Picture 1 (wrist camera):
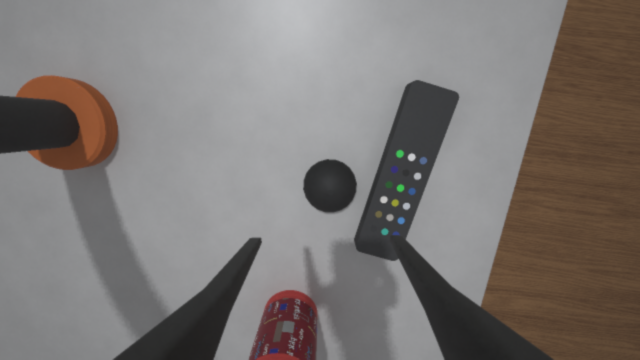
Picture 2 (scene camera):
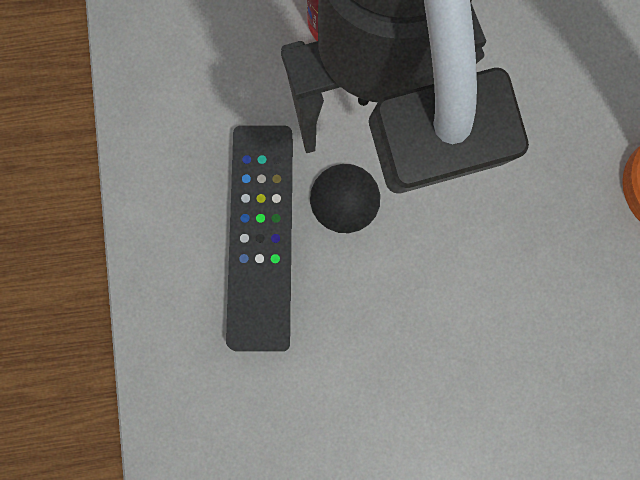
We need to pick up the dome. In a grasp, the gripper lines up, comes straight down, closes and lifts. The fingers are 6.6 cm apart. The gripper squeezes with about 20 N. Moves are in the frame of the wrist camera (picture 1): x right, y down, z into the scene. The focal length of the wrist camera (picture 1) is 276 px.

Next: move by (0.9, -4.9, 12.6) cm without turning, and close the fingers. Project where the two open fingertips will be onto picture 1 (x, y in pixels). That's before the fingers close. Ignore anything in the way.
(297, 161) and (365, 160)

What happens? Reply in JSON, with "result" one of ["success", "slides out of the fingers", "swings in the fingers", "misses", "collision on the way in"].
{"result": "misses"}

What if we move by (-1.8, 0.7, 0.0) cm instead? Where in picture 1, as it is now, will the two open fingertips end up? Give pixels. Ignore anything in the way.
(226, 254) and (354, 253)

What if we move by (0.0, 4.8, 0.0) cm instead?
(261, 332) and (389, 331)

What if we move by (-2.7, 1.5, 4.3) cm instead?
(235, 248) and (333, 247)

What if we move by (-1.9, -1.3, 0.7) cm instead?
(229, 214) and (350, 212)

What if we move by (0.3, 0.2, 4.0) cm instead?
(279, 230) and (379, 229)

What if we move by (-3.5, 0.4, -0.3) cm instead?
(190, 250) and (321, 248)

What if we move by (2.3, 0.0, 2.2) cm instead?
(308, 232) and (419, 230)
